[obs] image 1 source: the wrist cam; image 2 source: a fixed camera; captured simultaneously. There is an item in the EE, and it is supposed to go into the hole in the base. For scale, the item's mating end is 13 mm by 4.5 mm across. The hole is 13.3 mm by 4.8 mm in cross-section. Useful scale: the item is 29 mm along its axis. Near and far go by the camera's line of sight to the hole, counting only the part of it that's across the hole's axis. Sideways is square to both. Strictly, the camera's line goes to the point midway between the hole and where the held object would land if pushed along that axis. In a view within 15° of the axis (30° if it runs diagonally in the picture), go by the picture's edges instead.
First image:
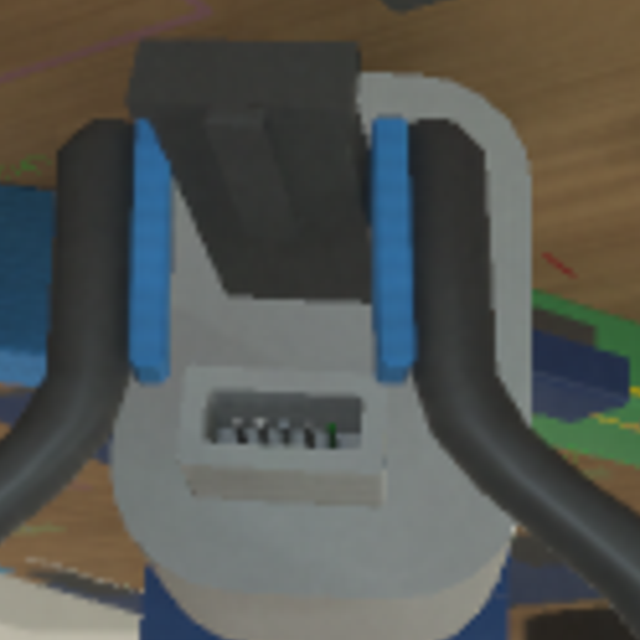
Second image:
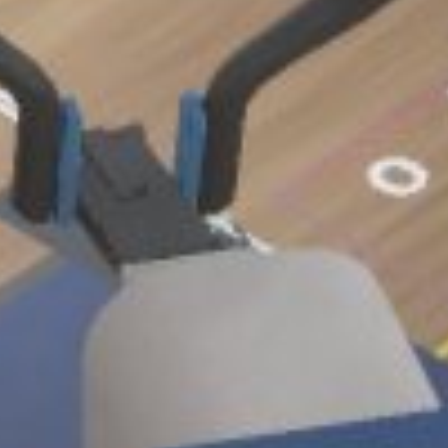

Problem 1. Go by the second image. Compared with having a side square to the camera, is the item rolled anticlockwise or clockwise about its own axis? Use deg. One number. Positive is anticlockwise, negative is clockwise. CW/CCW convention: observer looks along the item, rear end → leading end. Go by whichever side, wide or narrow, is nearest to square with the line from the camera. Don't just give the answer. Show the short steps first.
Across its leading end, its midline runs from [127, 281] to [222, 255]
Square to the camera, that would run from [133, 297] to [216, 238]
So it's rolled about 25° anticlockwise
So: 25

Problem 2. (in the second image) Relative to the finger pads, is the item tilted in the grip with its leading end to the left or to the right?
Right

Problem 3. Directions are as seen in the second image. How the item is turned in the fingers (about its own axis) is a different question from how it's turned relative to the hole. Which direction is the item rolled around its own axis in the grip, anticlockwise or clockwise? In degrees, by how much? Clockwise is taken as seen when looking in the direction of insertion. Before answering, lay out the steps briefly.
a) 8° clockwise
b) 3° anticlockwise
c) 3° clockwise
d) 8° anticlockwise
Across its leading end, its midline runs from [127, 281] to [222, 255]
Square in the fingers, that would run from [127, 275] to [222, 260]
So it's rolled about 8° clockwise
So: a

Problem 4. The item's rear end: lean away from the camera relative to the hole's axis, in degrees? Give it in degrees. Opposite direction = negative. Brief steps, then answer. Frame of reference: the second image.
Leading end at [175, 268]
20 mm back along its center line: [115, 185]
If it were straight, that would be at [132, 172]
The difference has a component of 4.4 px further from the camera
At about 5.87 px/mm, that's 4.4 / 5.87 = 0.7 mm
Its rear end leans asin(0.7 / 20) = 2° that way, so its leading end points nearer to the camera
So: 2

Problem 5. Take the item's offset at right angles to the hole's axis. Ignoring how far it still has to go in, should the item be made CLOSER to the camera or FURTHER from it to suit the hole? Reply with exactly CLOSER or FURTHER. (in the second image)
CLOSER

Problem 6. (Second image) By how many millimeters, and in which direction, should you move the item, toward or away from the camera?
8.3 mm toward the camera

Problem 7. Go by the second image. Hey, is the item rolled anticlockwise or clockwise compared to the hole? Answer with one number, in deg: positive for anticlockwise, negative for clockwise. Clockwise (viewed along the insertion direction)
-3
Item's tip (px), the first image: [309, 276]
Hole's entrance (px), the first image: [282, 419]
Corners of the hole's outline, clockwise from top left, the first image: [206, 388], [363, 396], [360, 450], [202, 442]
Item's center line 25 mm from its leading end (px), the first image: [251, 105]
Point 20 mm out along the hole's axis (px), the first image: [267, 339]
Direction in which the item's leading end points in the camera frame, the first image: [0.17, 0.56, 0.81]
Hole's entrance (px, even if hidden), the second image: [186, 283]
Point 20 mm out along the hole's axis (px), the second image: [142, 185]
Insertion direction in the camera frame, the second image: [0.13, 0.47, -0.87]
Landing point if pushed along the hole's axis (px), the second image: [203, 331]
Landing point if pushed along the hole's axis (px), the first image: [315, 331]

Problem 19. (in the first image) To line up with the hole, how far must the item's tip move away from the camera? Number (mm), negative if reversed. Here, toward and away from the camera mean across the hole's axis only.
-7.4

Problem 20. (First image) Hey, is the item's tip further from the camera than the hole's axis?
Yes
